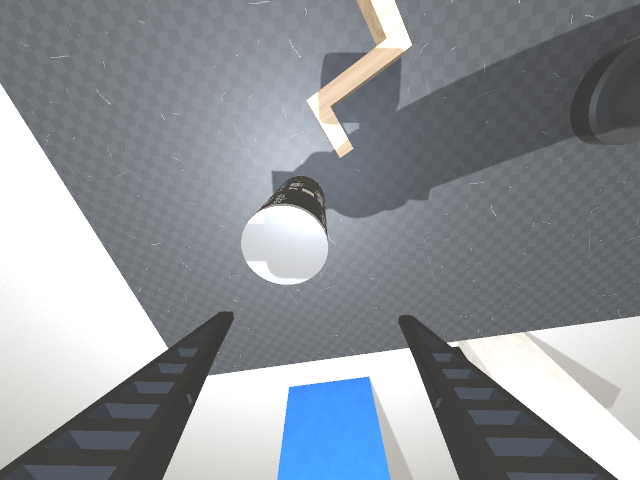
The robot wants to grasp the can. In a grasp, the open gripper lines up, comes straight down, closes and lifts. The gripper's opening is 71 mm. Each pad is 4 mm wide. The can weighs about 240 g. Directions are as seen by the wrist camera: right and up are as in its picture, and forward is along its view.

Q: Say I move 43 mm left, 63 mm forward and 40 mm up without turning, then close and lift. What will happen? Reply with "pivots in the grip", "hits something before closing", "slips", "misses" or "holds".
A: hits something before closing

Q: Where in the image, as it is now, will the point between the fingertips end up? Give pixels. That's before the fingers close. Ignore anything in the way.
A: (256, 230)
